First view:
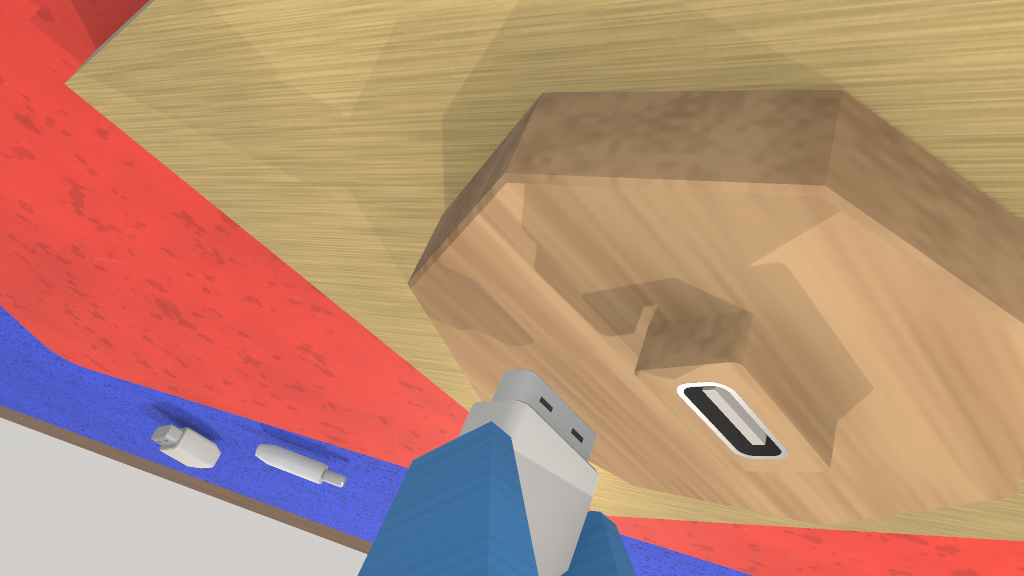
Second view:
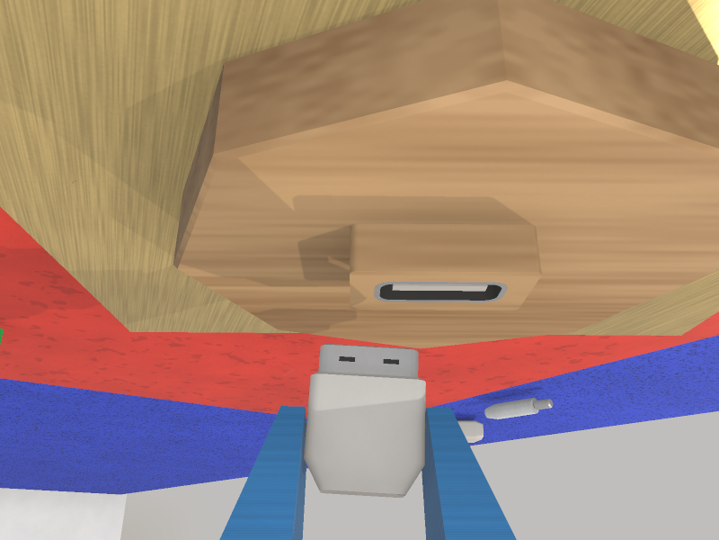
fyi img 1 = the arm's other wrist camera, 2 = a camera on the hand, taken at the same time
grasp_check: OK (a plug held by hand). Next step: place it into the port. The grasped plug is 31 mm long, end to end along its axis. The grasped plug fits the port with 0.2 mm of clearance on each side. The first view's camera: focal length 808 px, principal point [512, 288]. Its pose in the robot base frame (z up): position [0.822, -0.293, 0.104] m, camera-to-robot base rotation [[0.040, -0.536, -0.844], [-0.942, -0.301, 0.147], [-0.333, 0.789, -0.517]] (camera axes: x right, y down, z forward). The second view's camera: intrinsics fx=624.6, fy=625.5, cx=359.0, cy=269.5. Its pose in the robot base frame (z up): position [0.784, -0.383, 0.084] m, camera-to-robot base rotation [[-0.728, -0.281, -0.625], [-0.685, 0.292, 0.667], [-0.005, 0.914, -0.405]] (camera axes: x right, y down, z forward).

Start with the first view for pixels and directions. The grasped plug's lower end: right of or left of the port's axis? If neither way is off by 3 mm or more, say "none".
left

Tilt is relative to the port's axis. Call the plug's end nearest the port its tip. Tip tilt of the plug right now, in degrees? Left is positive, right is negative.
-2°

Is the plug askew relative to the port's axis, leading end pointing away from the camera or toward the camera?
away

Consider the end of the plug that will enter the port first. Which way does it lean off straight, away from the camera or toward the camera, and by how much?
Away from the camera, 2°

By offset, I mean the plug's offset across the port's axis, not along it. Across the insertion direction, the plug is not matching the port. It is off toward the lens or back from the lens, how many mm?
Back from the lens, 8.8 mm.

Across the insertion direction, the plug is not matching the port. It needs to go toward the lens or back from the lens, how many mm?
Toward the lens, 8.8 mm.
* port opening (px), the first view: [733, 422]
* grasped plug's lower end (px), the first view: [551, 405]
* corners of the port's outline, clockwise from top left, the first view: [678, 387], [722, 384], [786, 455], [742, 455]
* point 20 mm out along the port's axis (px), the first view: [708, 537]
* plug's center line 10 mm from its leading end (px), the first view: [532, 453]
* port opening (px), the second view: [439, 292]
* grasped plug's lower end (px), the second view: [369, 350]
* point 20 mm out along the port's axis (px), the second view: [445, 398]
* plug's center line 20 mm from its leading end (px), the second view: [364, 440]
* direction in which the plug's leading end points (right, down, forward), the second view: [0.05, -0.91, 0.41]
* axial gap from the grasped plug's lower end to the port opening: 2.9 mm
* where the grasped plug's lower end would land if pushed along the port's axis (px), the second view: [369, 338]
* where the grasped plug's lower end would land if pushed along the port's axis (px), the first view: [556, 391]

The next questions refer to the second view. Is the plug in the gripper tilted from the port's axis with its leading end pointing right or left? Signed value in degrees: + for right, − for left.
+3
